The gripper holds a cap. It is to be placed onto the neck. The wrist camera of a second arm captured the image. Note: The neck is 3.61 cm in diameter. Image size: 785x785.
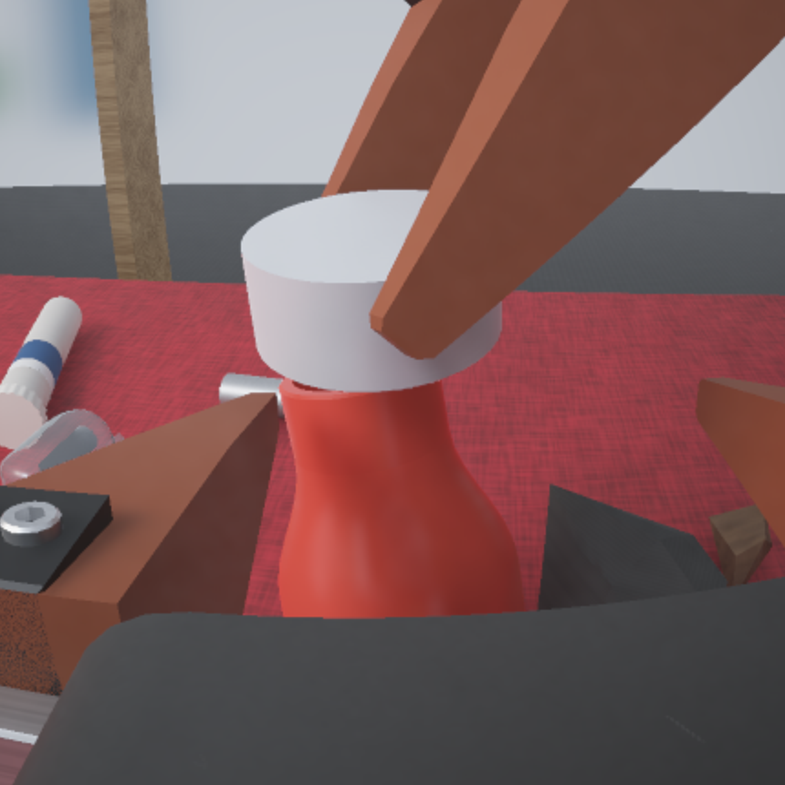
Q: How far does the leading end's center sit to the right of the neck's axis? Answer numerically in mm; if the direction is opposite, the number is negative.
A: 5.5
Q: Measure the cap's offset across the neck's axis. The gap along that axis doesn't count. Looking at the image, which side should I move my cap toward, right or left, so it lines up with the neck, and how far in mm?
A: Left, 5.5 mm
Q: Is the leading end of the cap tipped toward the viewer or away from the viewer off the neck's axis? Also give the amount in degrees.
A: Away, 16 degrees
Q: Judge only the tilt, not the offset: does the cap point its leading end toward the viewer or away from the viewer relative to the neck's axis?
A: Away
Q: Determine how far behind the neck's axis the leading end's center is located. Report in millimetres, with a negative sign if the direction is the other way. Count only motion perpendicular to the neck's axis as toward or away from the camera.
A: -38.3
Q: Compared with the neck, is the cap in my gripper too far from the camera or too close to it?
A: It's too close to the camera.
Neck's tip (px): [357, 369]
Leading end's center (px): [378, 326]
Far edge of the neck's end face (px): [355, 351]
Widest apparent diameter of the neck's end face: 155 px
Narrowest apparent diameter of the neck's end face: 39 px
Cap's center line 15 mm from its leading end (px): [371, 243]
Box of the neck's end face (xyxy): [281, 346, 433, 395]
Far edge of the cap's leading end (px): [369, 277]
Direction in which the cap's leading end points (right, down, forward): [0.09, 0.93, 0.37]
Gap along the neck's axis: 16.6 mm
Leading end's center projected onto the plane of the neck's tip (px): [395, 418]
